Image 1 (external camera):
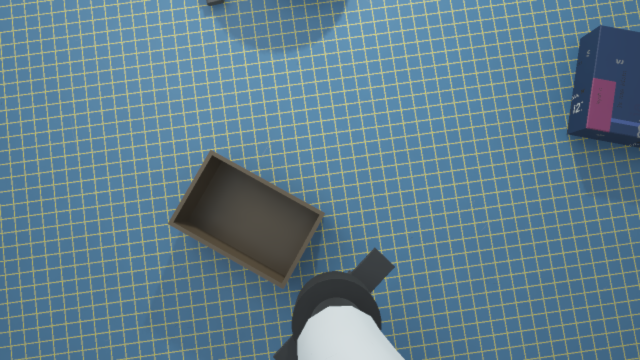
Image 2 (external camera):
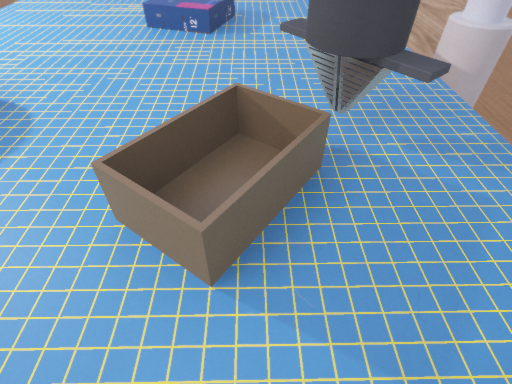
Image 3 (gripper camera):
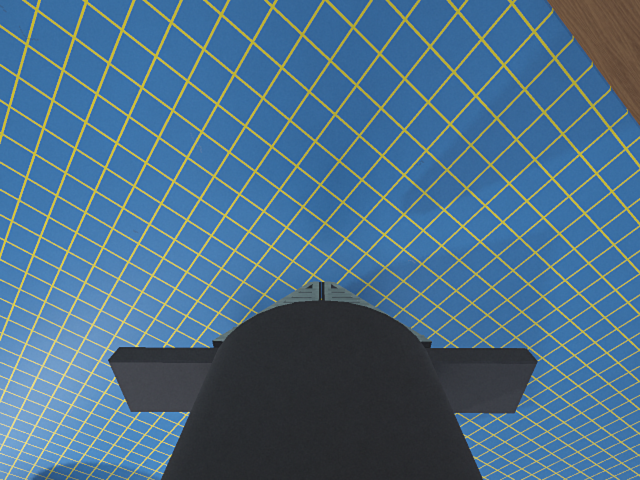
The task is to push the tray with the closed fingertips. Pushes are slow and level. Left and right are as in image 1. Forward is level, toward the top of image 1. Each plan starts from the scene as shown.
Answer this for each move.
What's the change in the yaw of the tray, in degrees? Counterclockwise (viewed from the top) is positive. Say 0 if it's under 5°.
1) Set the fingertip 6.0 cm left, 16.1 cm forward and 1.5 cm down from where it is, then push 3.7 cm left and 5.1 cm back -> 29
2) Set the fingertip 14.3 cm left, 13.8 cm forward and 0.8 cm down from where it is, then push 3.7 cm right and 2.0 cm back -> -15
